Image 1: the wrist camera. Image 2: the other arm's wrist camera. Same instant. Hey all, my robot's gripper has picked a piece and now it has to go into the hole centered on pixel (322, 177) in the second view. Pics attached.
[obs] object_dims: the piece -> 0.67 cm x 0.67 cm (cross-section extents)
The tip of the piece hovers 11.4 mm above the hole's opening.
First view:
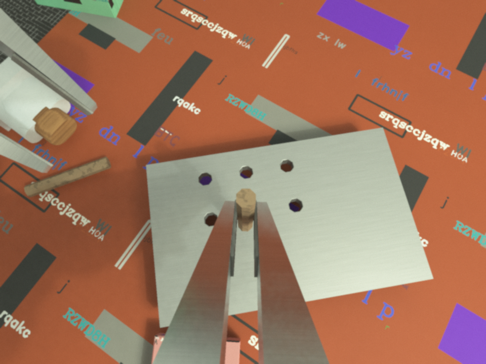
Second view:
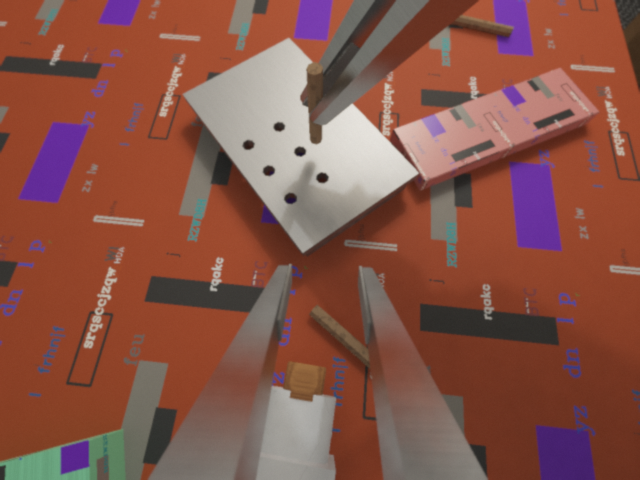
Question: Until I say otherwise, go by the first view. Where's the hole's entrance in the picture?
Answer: [210, 219]
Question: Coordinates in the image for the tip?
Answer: [245, 224]
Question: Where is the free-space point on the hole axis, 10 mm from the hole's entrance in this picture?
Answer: [208, 215]
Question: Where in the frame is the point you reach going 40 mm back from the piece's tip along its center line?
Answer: [245, 203]
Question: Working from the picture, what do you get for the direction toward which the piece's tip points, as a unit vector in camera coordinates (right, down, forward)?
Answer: [0.01, 0.31, 0.95]
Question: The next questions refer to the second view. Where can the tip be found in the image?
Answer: [315, 139]
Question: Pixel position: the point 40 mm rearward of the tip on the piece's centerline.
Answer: [314, 83]
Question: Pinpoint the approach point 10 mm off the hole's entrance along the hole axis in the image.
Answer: [322, 168]
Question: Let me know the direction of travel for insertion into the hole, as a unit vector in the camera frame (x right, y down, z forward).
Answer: [0.00, 0.34, 0.94]
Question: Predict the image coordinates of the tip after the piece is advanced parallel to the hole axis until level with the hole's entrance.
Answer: [316, 151]
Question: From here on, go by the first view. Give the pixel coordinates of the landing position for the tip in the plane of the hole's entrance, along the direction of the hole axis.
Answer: [245, 228]
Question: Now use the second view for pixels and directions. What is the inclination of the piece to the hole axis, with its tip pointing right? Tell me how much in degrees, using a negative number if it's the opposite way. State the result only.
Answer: 0
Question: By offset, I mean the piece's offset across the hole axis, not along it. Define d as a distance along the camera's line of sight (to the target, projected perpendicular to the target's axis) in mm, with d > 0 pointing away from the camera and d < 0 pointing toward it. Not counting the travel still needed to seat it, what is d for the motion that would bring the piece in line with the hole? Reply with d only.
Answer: -17.9
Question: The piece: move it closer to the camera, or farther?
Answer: Closer
